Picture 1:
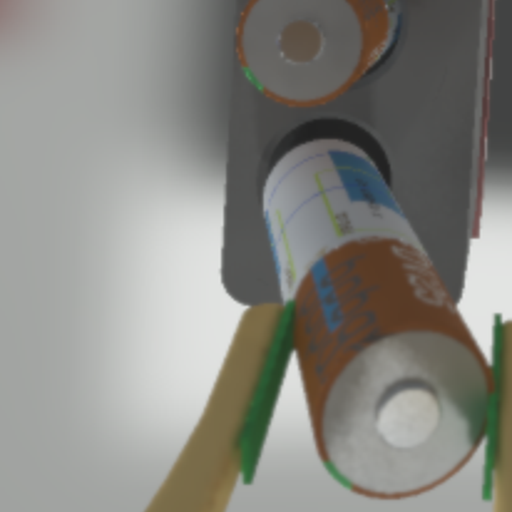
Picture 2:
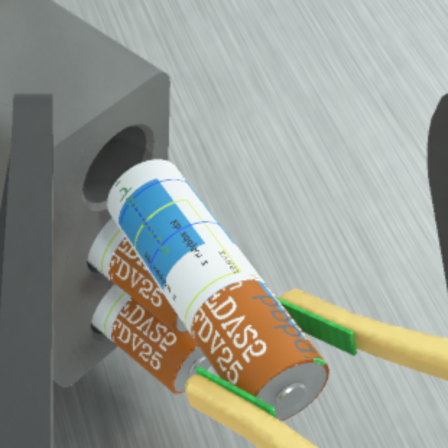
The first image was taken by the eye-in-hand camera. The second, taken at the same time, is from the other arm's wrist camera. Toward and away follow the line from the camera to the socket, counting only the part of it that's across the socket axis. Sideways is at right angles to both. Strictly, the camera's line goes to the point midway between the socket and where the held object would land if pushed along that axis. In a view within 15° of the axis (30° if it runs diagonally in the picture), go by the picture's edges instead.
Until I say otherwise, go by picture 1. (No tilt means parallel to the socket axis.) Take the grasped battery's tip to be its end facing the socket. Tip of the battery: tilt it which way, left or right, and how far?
19° to the right
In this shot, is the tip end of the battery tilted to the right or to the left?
It's tilted to the left.
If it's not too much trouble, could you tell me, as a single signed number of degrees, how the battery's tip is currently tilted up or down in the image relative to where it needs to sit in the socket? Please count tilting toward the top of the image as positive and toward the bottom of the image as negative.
+5°
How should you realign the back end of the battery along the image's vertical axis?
Tilt it up
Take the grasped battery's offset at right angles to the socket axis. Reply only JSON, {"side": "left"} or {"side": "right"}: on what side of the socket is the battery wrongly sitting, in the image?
{"side": "right"}
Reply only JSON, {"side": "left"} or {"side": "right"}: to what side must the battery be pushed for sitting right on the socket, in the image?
{"side": "left"}
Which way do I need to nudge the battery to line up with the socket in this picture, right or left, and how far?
Left, 1.1 mm
